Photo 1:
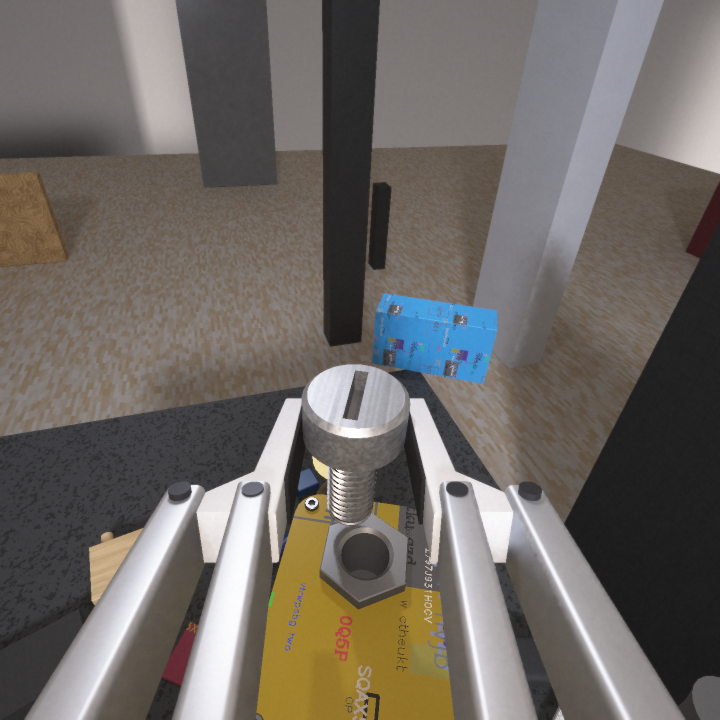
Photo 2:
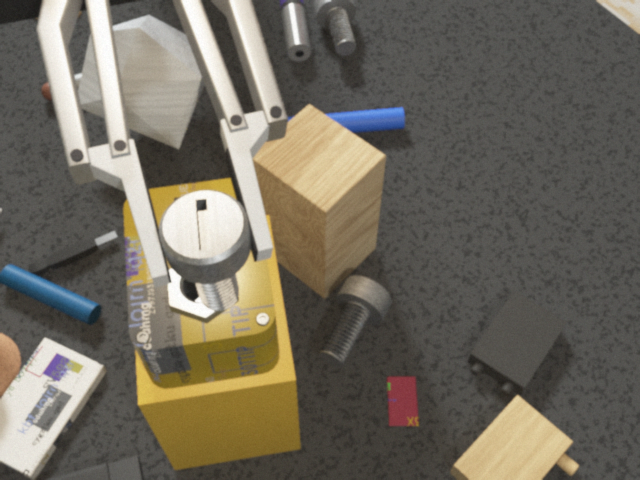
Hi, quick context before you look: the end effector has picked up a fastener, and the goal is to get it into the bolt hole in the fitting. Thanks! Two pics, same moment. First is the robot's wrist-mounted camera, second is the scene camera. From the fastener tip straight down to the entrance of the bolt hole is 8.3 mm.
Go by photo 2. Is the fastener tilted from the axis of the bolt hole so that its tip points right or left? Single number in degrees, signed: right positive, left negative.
0.2
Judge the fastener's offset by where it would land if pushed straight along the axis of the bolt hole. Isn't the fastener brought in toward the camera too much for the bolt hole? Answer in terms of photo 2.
Yes
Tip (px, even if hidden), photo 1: [350, 506]
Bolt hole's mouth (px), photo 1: [365, 552]
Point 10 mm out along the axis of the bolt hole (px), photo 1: [367, 535]
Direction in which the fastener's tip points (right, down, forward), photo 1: [-0.04, 0.81, 0.58]
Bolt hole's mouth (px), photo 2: [201, 283]
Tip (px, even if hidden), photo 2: [219, 294]
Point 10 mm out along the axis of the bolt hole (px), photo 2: [198, 271]
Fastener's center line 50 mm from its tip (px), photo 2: [203, 225]
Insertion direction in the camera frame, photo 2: [0.00, 0.53, 0.85]
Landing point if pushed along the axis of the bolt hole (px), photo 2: [221, 303]
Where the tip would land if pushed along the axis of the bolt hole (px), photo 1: [349, 521]
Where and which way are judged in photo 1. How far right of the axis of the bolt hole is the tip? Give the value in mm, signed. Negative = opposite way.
-6.3
